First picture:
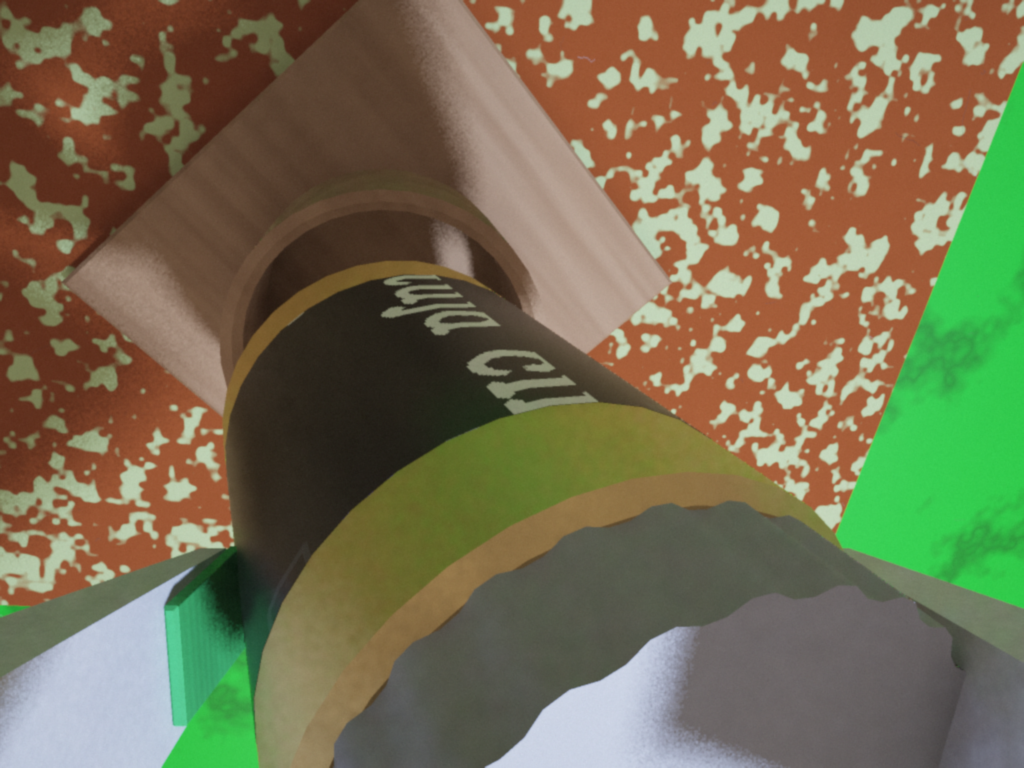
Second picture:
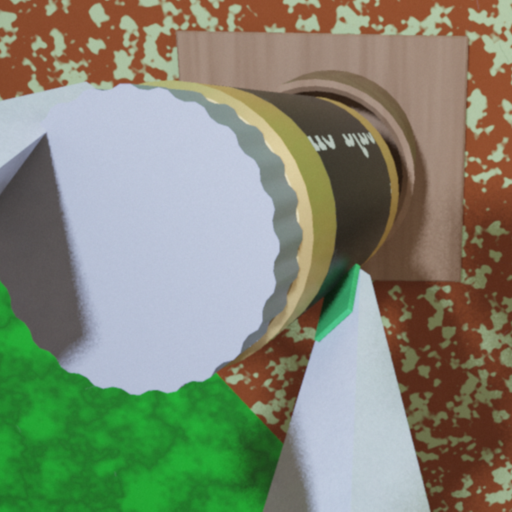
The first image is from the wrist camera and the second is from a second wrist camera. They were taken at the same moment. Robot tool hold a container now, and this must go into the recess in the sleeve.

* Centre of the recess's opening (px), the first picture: (390,354)
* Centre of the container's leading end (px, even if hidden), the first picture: (393,416)
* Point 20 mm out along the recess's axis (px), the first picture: (391,387)
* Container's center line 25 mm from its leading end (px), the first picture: (430,475)
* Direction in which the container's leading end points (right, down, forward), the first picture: [-0.39, -0.35, 0.85]
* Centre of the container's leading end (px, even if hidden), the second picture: (309,189)
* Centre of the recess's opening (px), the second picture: (317,176)
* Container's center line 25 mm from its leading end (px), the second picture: (281,197)
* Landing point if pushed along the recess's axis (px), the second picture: (322,170)
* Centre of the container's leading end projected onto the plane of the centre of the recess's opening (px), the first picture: (391,367)

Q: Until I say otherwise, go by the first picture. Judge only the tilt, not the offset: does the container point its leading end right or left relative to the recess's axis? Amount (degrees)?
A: Left, 13.0°

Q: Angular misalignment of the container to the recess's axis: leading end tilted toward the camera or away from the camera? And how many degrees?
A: Toward, 0.1°

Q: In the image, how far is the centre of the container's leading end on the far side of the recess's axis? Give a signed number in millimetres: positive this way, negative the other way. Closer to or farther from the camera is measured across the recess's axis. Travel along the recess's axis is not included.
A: 3

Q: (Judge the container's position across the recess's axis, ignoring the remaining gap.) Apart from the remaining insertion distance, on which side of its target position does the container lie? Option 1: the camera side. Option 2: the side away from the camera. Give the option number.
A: 2

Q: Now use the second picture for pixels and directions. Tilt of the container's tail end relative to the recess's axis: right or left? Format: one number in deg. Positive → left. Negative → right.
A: 9.5

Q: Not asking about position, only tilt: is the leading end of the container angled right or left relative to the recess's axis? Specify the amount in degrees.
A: Right, 9.5°

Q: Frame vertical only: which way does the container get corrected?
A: Toward the bottom

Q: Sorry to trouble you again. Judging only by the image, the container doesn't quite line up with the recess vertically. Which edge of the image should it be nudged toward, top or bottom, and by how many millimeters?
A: Bottom, 2 mm
